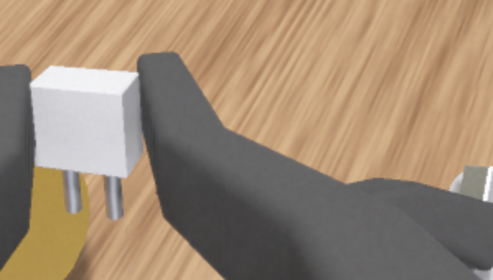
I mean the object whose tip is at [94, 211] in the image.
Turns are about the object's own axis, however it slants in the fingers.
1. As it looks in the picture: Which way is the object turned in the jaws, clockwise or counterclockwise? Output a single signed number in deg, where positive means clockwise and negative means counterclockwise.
24.0
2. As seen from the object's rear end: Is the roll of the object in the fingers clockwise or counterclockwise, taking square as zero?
Clockwise
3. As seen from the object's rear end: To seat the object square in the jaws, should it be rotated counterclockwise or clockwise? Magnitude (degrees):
24.0 deg counterclockwise
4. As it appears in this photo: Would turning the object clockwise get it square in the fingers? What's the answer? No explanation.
No
